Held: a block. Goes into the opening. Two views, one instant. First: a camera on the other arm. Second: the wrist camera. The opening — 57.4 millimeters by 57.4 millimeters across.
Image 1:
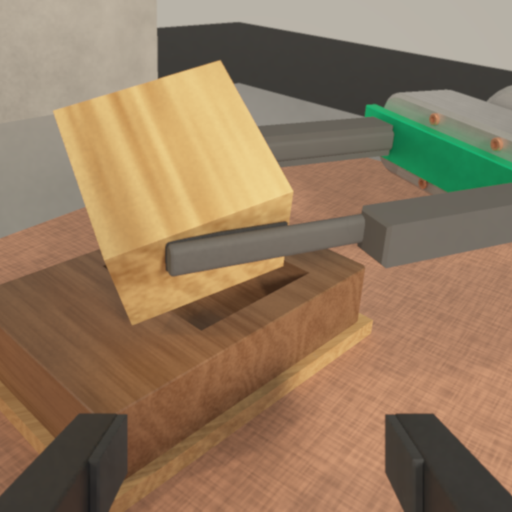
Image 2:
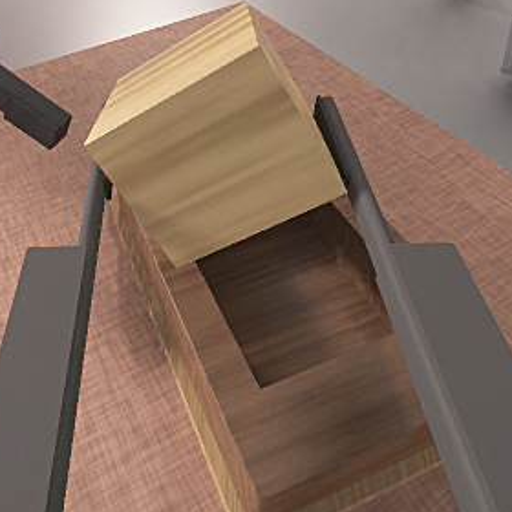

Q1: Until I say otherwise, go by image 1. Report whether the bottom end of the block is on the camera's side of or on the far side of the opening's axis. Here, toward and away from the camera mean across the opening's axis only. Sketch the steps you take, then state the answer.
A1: Image 1: leading end at [182, 230], opening at [206, 269]
Image 2: leading end at [251, 183], opening at [294, 271]
Let g be the gap along the axis, d the offset away from image 1's camera, and s the offset to the right in image 1
s ≈ -9.3 mm
In image 1 it looks 13.4 mm out along the axis: 0.87 g + 0.5 d + 0.01 s = 13.4
In image 2 it looks -18.0 mm across the axis (right is positive): 1.0 d - 0.01 s = -18.0
Solving: g = 25.9 mm, d = -18.1 mm
Answer: camera's side

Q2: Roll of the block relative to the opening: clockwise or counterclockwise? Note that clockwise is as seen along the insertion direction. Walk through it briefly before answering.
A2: Across its leading end, its midline runs from [108, 256] to [251, 204]
Matched to the opening, that would run from [122, 279] to [236, 185]
So it's rolled about 21° clockwise
Answer: clockwise

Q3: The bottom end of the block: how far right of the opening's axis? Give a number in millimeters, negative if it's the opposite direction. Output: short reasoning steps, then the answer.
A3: Leading end at [182, 230], opening at [206, 269]
Gap along the axis ≈ 26.0 mm
Pushed straight in, it lands at [181, 294]
Its miss has a component of 24.8 px left
Scale that way ≈ 2.66 px/mm
Offset = 24.8 / 2.66 = 9.3 mm
Answer: -9.3

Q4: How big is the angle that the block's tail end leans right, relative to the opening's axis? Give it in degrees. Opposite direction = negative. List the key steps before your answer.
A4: Leading end at [182, 230]
30 mm back along its center line: [174, 182]
If it were straight, that would be at [182, 147]
The difference has a component of 6.6 px left
At about 3.2 px/mm, that's 6.6 / 3.2 = 2.1 mm
Its tail end leans asin(2.1 / 30) = 4° that way, so its leading end points right
Answer: -4

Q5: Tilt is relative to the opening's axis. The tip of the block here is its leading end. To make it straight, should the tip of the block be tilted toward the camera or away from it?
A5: The tip should be tilted 35° toward the camera.

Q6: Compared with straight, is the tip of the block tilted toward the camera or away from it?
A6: The tip is tilted 35° away from the camera.
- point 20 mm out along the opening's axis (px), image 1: [208, 223]
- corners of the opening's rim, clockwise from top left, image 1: [102, 266], [211, 224], [309, 272], [201, 330]
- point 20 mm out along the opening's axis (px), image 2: [301, 232]
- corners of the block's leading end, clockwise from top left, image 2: [186, 176], [312, 113], [348, 193], [177, 268]
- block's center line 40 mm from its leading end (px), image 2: [185, 84]
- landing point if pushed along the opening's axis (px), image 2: [246, 234]
